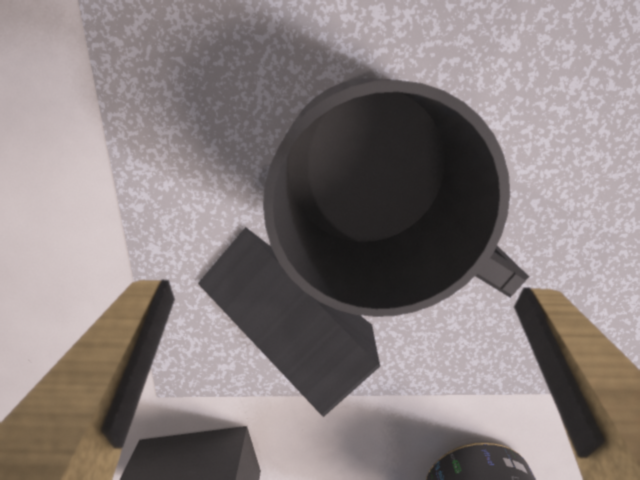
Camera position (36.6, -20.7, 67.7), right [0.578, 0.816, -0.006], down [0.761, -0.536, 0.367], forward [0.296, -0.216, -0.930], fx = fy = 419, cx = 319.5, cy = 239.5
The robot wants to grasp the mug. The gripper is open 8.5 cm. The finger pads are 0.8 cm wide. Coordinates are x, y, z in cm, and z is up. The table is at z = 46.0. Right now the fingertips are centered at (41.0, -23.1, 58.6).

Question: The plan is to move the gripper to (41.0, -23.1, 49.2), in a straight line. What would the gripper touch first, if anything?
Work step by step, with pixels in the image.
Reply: Path of the gripper's tip: (345, 292) to (334, 192)
Height above the table: 12.6 cm to 3.2 cm
After 6.1 cm, a finger hits the mug at (482, 251).
Answer: The mug
